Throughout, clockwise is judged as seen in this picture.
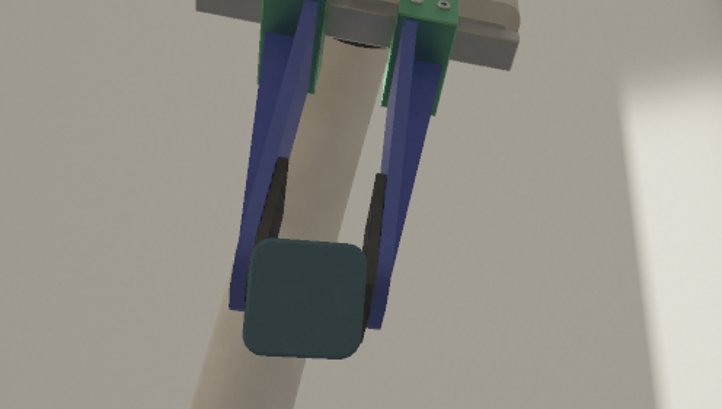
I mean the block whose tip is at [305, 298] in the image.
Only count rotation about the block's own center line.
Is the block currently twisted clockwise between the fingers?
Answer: No
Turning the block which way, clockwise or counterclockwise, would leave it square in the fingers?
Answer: Clockwise
